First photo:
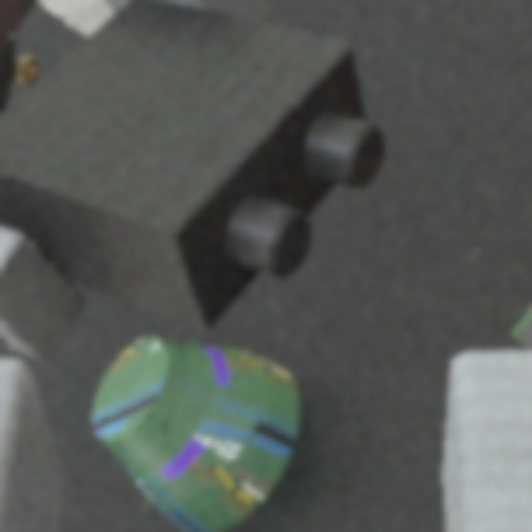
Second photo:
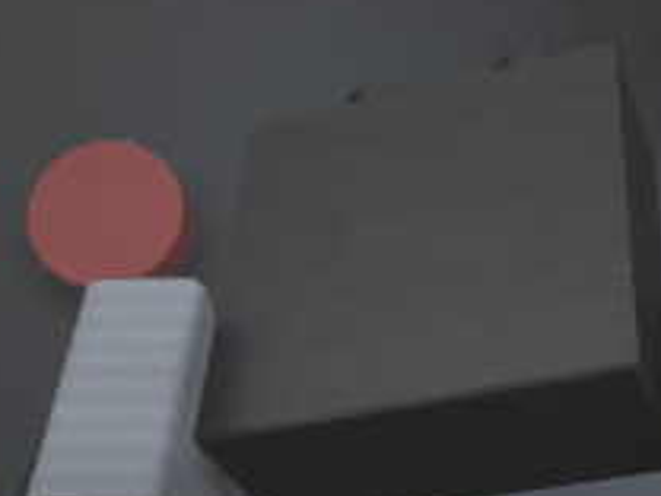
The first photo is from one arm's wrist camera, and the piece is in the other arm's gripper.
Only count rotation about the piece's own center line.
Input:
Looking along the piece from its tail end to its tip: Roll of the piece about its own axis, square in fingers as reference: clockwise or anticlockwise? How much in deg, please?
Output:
anticlockwise, 16.1°
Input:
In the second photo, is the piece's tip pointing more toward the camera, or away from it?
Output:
away
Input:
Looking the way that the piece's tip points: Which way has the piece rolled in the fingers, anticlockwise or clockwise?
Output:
anticlockwise
